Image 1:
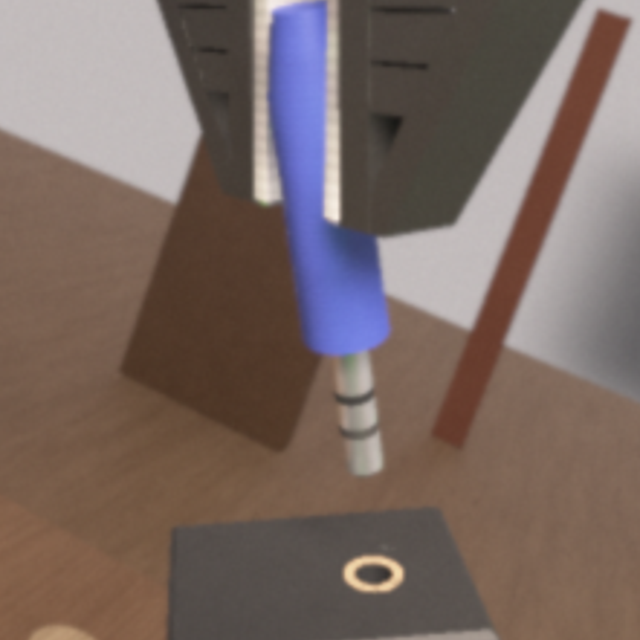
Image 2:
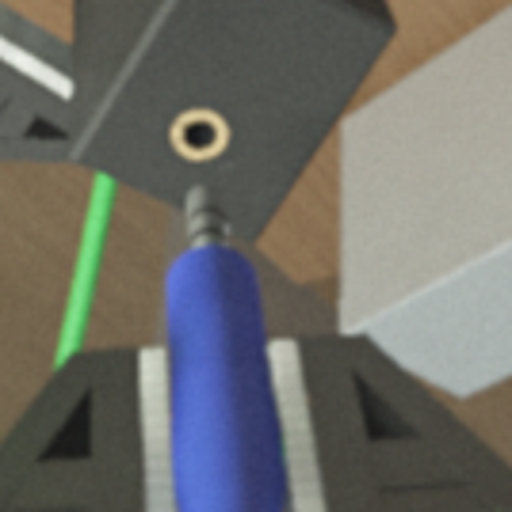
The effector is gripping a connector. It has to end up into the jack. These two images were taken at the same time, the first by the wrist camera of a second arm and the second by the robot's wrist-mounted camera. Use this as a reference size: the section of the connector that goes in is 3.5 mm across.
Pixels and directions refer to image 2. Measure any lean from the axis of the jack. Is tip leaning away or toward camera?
away
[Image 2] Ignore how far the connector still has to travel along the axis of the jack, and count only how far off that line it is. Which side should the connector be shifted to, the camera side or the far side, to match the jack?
The far side, 1 mm.
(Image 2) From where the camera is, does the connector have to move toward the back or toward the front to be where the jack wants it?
back
